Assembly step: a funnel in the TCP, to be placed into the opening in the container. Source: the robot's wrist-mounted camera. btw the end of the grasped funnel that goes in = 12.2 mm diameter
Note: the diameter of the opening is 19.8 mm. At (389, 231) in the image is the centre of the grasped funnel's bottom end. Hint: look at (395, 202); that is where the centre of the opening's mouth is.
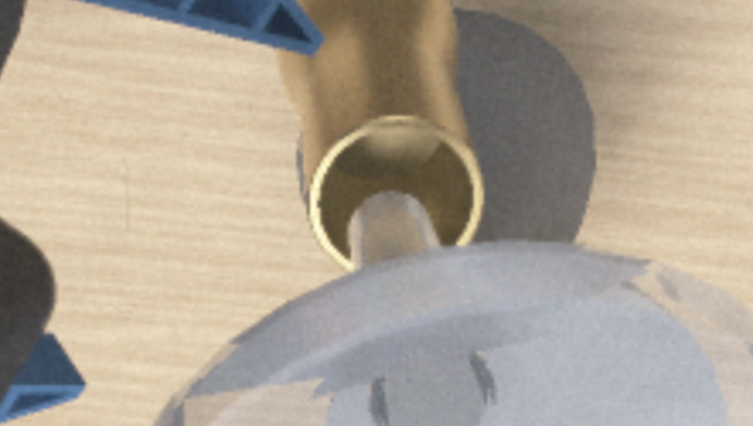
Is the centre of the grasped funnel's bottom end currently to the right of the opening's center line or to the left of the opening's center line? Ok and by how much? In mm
left, 1.3 mm
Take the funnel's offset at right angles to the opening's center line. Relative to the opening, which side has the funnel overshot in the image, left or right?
Left
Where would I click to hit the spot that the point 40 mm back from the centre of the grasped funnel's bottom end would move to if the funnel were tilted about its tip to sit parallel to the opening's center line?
(418, 396)
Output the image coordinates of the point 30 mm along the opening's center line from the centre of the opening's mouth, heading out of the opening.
(415, 309)
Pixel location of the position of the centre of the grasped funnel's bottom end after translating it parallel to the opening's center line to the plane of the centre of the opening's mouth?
(381, 181)
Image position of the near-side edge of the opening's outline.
(382, 129)
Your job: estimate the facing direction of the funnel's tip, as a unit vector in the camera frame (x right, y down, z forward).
[-0.03, -0.51, 0.86]
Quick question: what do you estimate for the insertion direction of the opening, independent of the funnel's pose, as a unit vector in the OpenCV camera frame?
[-0.01, -0.55, 0.83]
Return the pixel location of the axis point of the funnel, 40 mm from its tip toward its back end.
(427, 378)
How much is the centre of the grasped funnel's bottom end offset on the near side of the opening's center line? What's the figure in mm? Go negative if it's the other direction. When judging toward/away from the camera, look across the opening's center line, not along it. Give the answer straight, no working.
+3.1
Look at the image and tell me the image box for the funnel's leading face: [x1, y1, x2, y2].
[348, 191, 430, 269]
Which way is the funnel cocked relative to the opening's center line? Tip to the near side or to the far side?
far side
